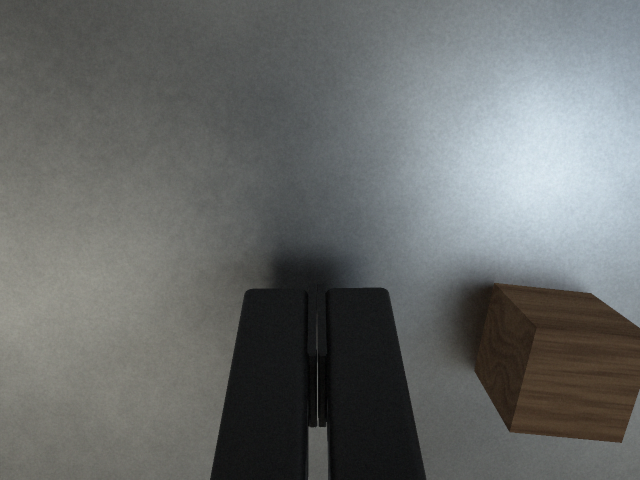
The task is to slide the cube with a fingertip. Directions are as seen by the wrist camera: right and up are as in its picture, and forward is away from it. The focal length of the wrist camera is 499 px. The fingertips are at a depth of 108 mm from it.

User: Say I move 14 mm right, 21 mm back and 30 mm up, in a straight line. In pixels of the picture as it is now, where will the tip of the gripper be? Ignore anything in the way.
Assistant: [397, 165]

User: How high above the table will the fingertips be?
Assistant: 25 mm

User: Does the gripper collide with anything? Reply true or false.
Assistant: false

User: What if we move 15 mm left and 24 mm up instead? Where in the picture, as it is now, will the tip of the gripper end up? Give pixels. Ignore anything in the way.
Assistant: [246, 209]

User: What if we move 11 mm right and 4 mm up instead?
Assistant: [366, 301]
